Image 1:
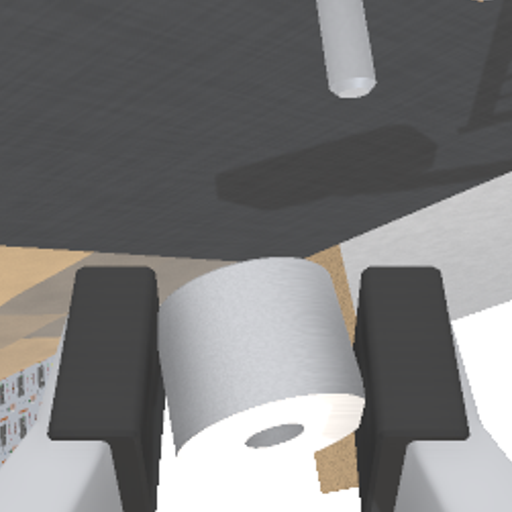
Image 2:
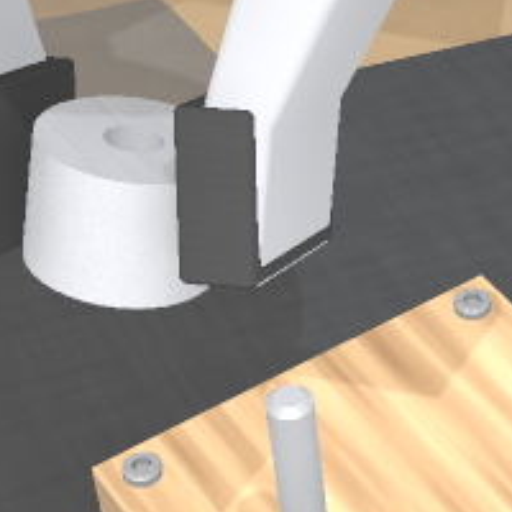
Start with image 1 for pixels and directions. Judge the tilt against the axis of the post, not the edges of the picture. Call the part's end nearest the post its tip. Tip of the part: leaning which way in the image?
Left
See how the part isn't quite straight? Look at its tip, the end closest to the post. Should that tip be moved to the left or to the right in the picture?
Right
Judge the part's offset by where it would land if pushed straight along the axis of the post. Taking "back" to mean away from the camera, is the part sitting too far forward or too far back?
too far back
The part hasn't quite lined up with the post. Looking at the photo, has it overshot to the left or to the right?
It has overshot to the left.
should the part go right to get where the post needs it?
yes
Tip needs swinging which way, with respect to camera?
Toward the camera.
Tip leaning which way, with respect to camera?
Away from the camera.
